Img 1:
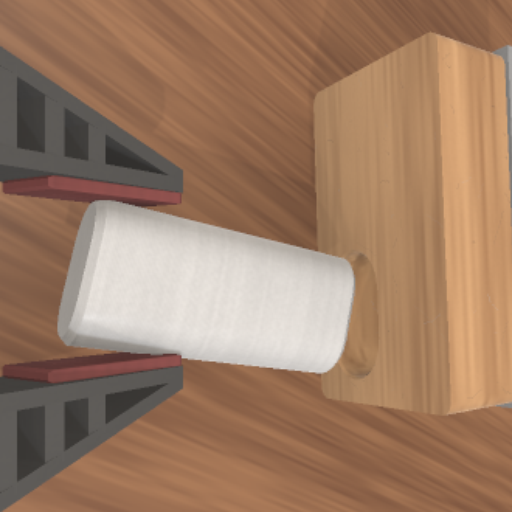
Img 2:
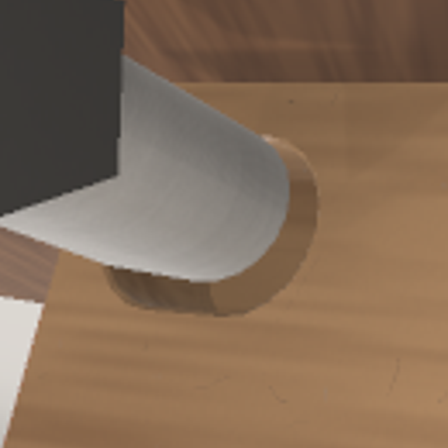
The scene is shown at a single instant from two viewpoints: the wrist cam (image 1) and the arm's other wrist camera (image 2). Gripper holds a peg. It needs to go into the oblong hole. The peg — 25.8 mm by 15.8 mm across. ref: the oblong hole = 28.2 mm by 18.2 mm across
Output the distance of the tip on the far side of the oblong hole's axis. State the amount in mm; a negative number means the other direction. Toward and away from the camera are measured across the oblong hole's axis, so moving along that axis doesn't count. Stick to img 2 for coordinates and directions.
0.3
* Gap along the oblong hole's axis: 4.1 mm
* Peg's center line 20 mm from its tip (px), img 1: (246, 299)
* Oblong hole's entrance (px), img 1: (354, 314)
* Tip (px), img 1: (334, 315)
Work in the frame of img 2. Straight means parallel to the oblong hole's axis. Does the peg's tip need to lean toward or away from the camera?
It needs to lean toward the camera.
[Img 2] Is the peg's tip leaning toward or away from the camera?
It's leaning away from the camera.
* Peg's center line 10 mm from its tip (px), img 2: (124, 173)
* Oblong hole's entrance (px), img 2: (206, 222)
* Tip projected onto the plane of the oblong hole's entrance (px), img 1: (351, 314)
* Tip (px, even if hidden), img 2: (181, 200)
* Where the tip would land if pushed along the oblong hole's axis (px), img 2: (209, 210)
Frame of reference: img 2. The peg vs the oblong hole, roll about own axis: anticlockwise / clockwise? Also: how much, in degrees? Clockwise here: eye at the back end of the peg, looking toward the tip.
3 degrees clockwise
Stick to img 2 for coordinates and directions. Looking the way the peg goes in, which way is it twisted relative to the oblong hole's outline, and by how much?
Clockwise, 3°
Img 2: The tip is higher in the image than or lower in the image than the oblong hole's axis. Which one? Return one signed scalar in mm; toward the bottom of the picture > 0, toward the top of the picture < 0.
-1.3
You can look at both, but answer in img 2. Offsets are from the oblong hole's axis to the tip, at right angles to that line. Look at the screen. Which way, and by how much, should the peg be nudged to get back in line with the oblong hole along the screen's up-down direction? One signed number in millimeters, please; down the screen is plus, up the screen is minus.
+1.3 mm
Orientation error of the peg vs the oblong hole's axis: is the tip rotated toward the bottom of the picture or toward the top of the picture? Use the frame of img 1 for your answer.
Down
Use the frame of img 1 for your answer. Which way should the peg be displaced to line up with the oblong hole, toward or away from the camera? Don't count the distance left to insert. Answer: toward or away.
toward
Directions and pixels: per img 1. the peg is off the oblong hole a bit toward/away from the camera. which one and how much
away, 1.3 mm
